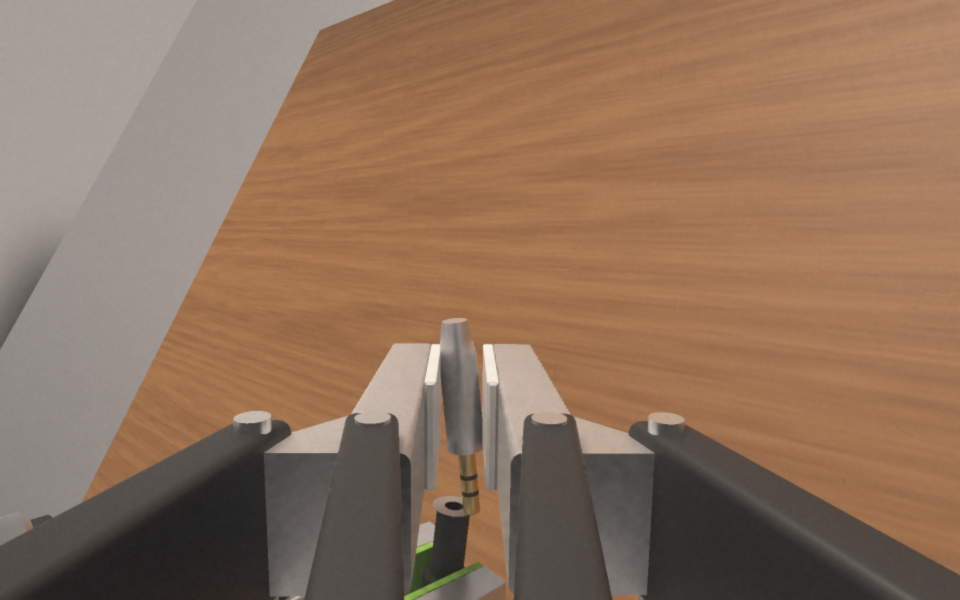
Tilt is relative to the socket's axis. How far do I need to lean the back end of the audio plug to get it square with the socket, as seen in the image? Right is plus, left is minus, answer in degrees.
11°
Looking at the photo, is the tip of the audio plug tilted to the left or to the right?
To the right.
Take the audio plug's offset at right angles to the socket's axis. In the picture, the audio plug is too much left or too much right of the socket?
Too much right
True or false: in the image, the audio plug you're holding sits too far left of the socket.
False
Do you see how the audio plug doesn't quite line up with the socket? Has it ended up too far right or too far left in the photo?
It's ended up too far right.
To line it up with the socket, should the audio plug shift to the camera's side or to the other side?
the other side
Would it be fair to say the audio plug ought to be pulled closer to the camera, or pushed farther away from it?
pushed
